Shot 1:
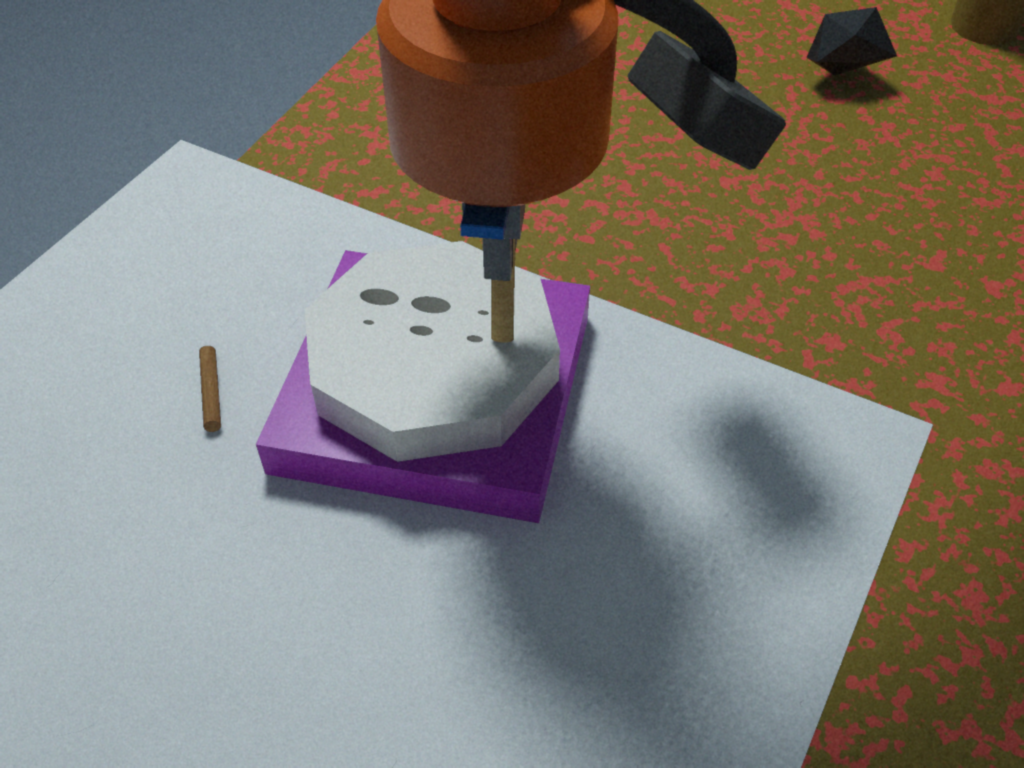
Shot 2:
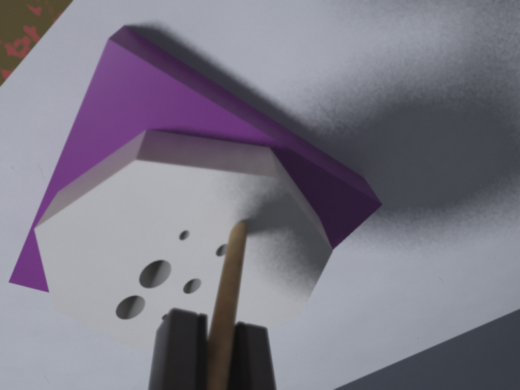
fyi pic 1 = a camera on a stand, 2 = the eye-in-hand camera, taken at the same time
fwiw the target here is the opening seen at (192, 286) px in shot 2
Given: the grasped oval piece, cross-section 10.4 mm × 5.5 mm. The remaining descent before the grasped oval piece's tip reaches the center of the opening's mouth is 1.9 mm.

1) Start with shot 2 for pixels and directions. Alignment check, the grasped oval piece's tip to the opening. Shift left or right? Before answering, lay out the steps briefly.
Leading end at (238, 232), opening at (192, 286)
Gap along the axis ≈ 1.9 mm
Pushed straight in, it lands at (238, 228)
Its miss has a component of 46.3 px right
Scale that way ≈ 2.52 px/mm
Offset = 46.3 / 2.52 = 18.4 mm
Answer: Left
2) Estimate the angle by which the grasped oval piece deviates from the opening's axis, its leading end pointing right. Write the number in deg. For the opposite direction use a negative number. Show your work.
Leading end at (238, 232)
50 mm back along its center line: (216, 362)
If it were straight, that would be at (252, 372)
The difference has a component of 36.7 px left
At about 4.15 px/mm, that's 36.7 / 4.15 = 8.8 mm
Its tail end leans asin(8.8 / 50) = 10° that way, so its leading end points right
Answer: 10
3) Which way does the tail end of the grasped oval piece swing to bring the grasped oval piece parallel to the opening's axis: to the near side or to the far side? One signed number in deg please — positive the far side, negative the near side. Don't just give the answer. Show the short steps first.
If it were straight, the grasped oval piece would be seen about 44° from end-on
It's seen about 39° from end-on
Its tail end leans 44 - 39 = 5° to the near side, so its leading end points to the far side
Answer: 5
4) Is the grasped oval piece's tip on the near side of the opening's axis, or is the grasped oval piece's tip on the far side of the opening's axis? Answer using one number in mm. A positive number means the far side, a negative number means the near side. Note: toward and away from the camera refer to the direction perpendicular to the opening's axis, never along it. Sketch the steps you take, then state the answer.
Shot 2: leading end at (238, 232), opening at (192, 286)
Shot 1: leading end at (502, 338), opening at (421, 330)
Let g be the gap along the axis, d the offset away from shot 2's camera, and s the offset to the right in shot 2
s ≈ 18.4 mm
In shot 2 it looks -19.3 mm out along the axis: 0.79 g + 0.61 d - 0.05 s = -19.3
In shot 1 it looks 35.6 mm across the axis (right is positive): -0.98 d + 0.19 s = 35.6
Solving: g = 2.0 mm, d = -32.8 mm
Answer: -32.8
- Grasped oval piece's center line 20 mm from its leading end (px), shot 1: (502, 301)
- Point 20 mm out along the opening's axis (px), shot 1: (418, 299)
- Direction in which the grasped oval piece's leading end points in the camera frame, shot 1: [-0.01, 0.78, 0.63]
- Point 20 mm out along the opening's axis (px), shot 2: (189, 329)
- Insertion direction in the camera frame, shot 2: [-0.12, -0.60, 0.79]
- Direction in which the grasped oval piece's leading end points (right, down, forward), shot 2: [0.05, -0.52, 0.85]
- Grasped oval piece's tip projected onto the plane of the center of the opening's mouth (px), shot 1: (502, 341)
